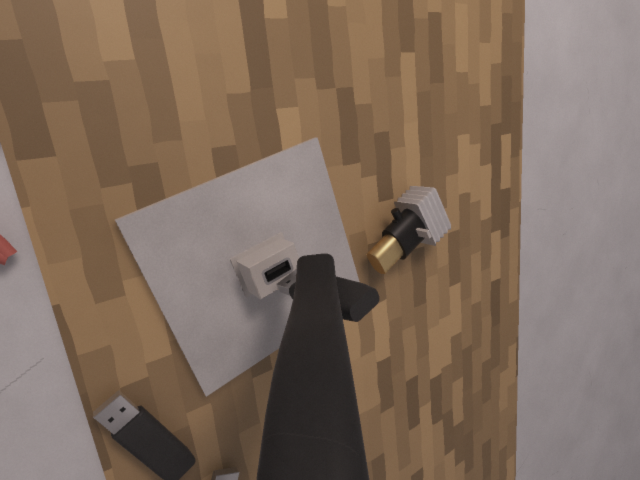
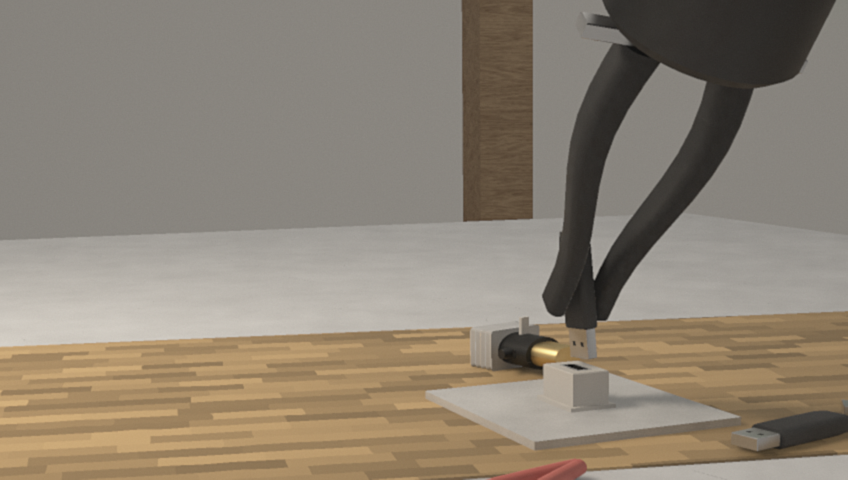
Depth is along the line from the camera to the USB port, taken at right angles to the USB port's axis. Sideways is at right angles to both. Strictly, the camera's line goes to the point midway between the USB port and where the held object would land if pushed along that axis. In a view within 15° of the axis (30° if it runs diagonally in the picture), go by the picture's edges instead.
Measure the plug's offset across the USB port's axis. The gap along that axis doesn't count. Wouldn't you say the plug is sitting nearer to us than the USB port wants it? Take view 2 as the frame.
No

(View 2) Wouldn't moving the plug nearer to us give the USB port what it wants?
Yes

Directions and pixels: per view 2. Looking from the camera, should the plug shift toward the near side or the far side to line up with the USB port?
Near side

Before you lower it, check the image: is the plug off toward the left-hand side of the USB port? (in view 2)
No

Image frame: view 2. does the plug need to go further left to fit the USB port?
yes

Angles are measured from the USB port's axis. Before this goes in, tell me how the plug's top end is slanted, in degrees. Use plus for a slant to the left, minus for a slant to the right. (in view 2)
+4.7°

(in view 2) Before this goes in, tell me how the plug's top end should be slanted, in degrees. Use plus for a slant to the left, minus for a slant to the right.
-4.7°

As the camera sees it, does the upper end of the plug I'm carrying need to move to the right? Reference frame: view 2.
Yes
